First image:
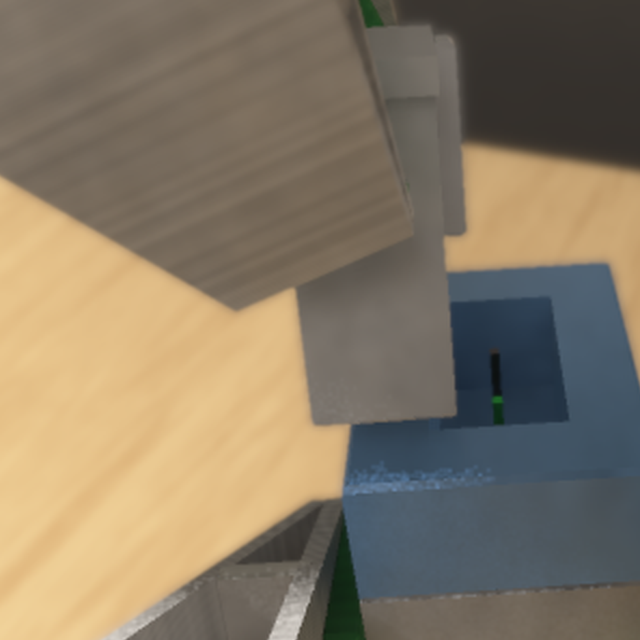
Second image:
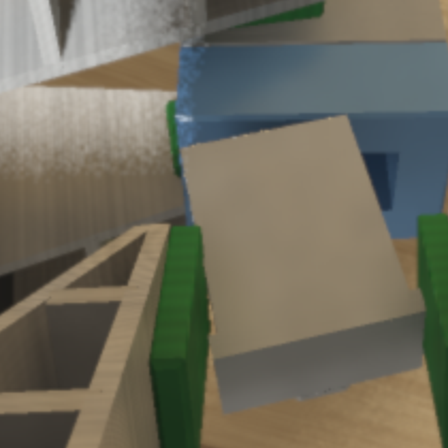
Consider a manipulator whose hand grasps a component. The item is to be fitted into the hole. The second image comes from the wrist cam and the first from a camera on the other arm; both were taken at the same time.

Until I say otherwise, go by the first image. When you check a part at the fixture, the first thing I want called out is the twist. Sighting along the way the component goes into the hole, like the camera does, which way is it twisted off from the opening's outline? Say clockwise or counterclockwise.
counterclockwise
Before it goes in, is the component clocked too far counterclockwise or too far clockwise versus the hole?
counterclockwise
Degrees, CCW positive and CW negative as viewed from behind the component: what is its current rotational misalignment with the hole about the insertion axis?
3°
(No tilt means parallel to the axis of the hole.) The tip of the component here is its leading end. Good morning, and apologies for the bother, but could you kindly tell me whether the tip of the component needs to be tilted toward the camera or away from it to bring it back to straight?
Away
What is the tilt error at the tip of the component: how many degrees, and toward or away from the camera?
11° toward the camera
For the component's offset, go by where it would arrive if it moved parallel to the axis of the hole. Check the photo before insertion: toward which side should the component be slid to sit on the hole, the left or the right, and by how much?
The right, 7 mm
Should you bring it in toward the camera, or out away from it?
Out away from it
